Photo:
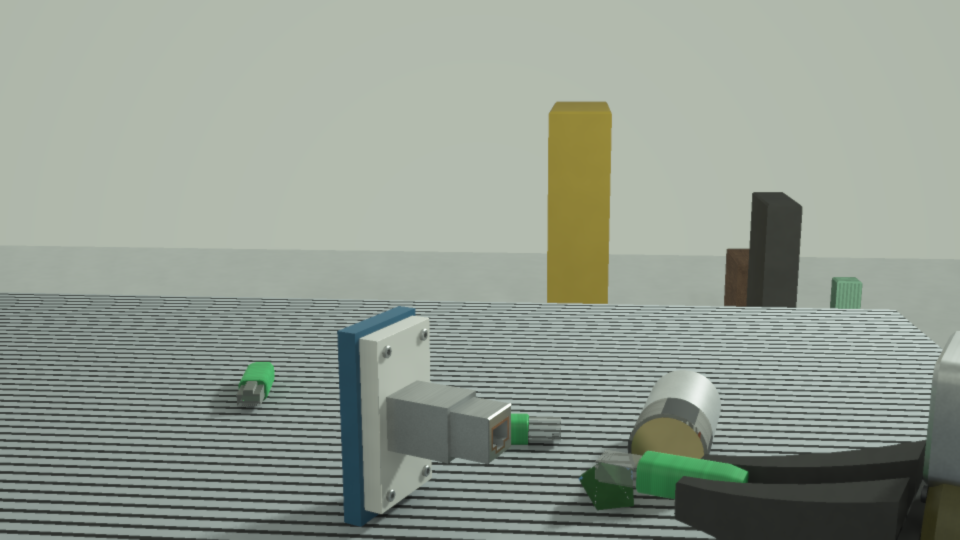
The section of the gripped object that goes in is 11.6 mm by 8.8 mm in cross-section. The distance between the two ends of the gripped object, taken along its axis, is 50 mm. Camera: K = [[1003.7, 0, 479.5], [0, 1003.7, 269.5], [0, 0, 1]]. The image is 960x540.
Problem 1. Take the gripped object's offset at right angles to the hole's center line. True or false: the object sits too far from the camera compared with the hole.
True

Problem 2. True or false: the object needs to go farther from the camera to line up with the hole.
False

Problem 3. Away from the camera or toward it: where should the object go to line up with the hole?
Toward it

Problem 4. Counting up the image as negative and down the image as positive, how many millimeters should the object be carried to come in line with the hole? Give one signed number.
-3.9 mm

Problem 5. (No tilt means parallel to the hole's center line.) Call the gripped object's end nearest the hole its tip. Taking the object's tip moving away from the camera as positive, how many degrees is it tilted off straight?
-3°
